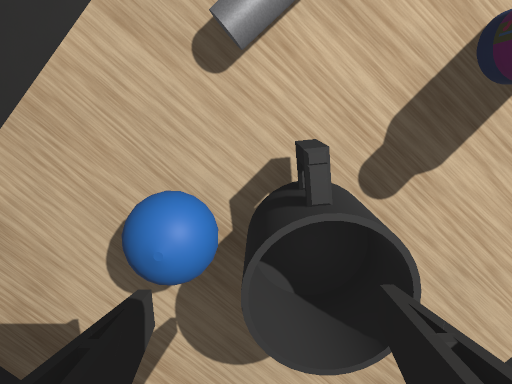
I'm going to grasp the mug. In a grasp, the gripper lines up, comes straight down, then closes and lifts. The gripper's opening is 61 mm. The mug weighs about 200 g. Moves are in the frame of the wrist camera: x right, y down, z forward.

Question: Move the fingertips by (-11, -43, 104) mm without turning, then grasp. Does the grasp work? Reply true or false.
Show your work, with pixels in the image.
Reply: Open fingertips: (188, 171) and (295, 168)
Their height above the table: 28 mm
Way in: a finger hits the mug at (310, 168).
Answer: false
